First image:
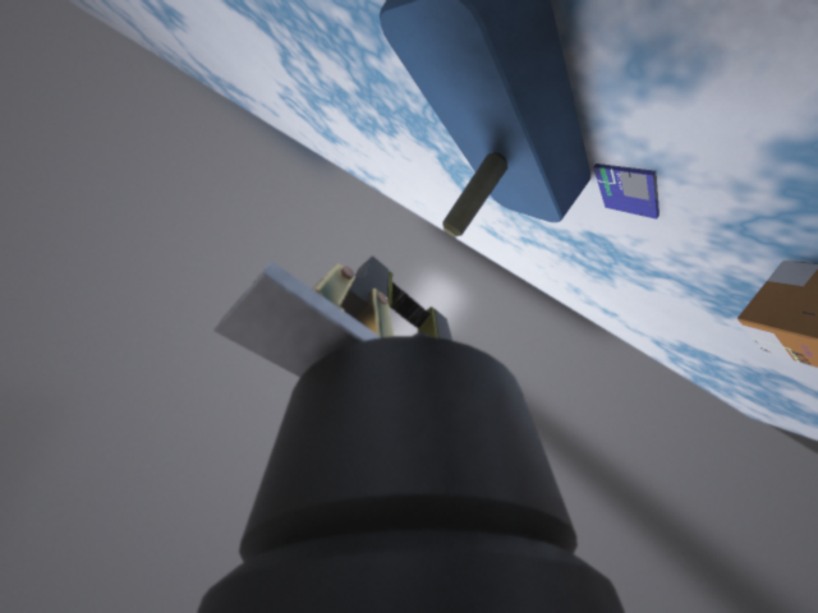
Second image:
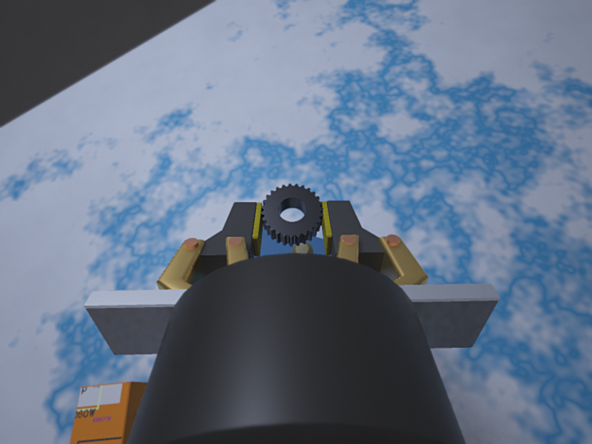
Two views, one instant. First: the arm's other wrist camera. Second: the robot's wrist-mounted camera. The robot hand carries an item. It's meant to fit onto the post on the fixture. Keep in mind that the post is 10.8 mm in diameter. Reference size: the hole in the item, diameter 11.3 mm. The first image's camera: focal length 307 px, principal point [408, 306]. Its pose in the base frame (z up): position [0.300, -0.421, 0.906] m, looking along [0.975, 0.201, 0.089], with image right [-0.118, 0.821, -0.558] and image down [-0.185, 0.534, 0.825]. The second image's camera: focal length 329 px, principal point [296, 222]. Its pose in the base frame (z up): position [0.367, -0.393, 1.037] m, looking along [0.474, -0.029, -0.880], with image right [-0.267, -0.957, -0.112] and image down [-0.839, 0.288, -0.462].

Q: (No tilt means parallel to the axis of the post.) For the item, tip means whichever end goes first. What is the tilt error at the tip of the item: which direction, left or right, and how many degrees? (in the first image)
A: Right, 6°

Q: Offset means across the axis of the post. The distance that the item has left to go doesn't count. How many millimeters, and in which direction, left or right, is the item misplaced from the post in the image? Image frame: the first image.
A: 1 mm, right

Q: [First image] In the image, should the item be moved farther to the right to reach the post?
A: No

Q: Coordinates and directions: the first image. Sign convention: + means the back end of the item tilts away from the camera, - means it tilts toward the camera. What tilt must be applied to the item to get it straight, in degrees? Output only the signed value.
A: +3

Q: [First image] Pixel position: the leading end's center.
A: [409, 295]

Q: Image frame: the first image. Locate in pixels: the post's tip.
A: [449, 232]

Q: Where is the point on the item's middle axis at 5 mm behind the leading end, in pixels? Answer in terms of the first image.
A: [402, 304]

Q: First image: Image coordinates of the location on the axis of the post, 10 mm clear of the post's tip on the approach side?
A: [436, 251]

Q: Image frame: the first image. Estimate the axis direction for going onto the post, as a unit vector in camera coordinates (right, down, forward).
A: [0.56, -0.82, -0.09]

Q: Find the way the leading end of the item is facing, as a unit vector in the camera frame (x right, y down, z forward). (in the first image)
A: [0.64, -0.76, -0.04]

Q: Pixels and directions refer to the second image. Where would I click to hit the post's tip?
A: [302, 248]

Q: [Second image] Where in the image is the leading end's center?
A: [292, 219]

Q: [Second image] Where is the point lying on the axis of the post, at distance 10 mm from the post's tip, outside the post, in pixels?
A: [300, 241]

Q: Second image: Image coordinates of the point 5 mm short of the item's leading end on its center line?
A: [292, 213]

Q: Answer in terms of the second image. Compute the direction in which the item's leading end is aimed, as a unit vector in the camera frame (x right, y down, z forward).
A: [0.00, 0.47, 0.88]

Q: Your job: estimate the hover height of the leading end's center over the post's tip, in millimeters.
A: 33

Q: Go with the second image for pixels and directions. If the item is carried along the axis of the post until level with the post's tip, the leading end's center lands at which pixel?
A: [300, 249]

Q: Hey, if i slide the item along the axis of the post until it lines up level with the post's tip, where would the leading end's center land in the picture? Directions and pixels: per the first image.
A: [451, 234]

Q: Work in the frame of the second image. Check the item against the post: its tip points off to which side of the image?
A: Left

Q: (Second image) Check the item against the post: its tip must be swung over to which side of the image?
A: Right
